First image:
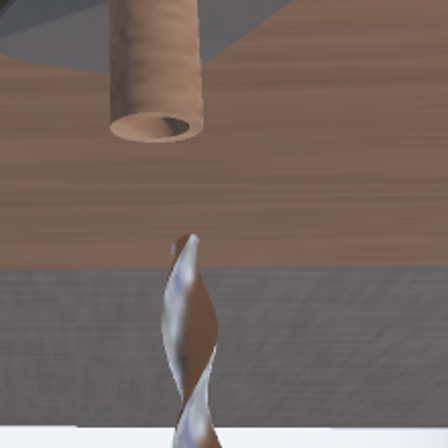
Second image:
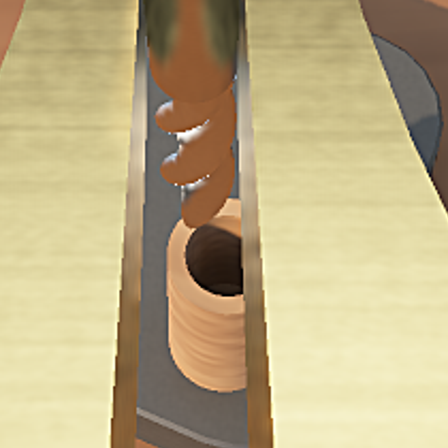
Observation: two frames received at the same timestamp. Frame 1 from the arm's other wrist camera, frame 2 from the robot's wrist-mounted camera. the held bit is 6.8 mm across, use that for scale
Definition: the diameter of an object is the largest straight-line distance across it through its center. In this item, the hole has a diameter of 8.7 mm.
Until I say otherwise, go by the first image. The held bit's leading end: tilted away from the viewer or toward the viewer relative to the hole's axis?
Away
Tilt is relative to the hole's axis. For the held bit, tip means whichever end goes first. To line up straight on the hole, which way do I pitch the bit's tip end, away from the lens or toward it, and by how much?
Toward the lens, 10°
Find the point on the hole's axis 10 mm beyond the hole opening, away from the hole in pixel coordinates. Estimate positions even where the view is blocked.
(159, 204)
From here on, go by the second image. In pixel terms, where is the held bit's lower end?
(198, 194)
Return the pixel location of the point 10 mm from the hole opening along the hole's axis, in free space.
(229, 216)
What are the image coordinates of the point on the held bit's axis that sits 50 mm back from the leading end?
(192, 28)
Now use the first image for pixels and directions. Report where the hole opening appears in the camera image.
(156, 127)
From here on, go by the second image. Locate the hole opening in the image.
(227, 255)
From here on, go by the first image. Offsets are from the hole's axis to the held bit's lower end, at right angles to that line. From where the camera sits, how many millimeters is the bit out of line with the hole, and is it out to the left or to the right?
3.0 mm, to the right
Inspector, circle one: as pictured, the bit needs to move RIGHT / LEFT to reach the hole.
Left
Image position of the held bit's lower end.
(184, 245)
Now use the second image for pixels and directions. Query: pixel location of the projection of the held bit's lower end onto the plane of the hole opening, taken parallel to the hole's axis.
(197, 255)
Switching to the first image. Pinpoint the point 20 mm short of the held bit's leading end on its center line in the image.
(195, 413)
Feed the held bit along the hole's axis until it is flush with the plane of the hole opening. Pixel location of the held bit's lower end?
(179, 127)
